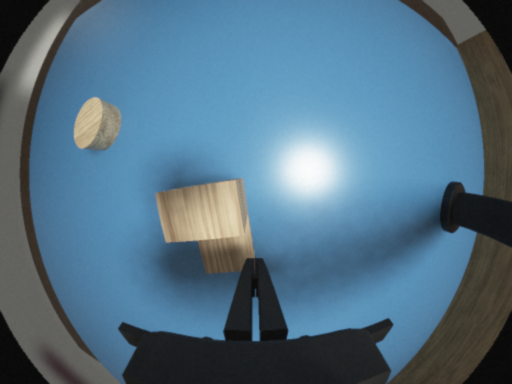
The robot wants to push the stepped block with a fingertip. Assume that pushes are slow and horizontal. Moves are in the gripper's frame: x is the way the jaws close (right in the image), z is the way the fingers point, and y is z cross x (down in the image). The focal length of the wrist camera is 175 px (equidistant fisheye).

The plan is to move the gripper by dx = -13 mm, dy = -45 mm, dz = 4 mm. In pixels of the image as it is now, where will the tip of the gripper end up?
(234, 209)

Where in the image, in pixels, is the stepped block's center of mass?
(214, 215)

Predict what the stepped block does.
It slides, and turns counterclockwise by about 25° (seen from above).

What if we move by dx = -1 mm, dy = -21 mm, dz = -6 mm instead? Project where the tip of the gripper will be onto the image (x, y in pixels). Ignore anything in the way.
(253, 246)

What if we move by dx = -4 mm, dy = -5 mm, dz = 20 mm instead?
(250, 248)

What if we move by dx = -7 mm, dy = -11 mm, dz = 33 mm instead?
(247, 236)

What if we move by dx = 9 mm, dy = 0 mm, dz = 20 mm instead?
(265, 253)

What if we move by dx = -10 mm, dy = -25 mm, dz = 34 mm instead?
(242, 221)

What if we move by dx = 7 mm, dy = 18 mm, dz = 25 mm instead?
(262, 267)

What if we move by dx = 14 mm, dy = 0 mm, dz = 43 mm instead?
(268, 241)

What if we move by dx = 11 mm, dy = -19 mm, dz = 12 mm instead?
(268, 237)
